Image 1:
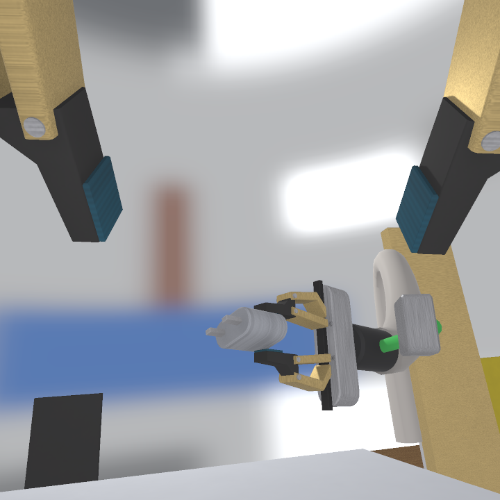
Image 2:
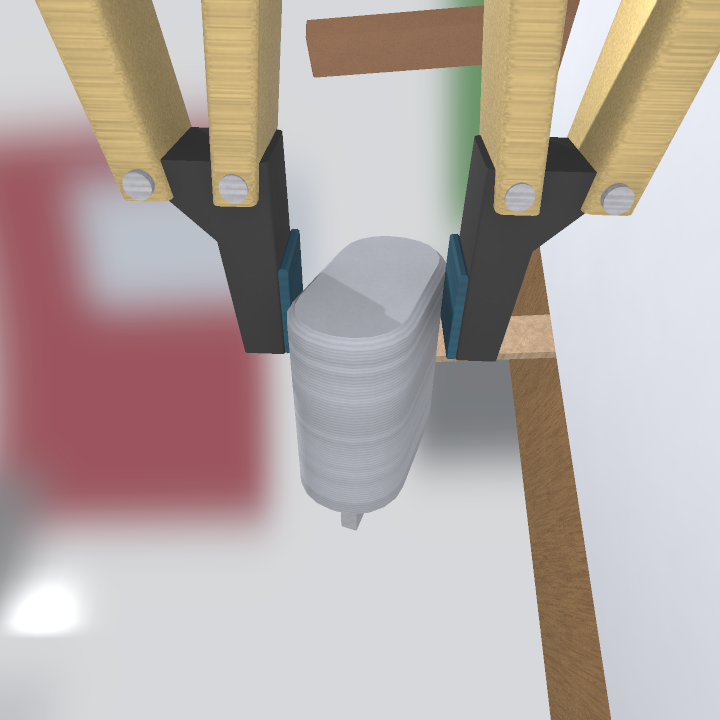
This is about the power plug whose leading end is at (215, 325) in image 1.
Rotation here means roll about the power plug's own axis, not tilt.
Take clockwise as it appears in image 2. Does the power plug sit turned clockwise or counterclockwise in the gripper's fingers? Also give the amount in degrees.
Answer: 18.2° clockwise
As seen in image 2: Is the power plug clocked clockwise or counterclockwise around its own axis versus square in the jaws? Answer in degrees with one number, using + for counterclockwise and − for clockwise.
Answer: -18.2
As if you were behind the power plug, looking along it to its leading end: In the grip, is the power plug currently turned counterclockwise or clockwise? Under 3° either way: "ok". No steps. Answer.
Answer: clockwise
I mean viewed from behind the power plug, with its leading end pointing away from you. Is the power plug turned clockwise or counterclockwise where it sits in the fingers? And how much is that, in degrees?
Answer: 18.2° clockwise
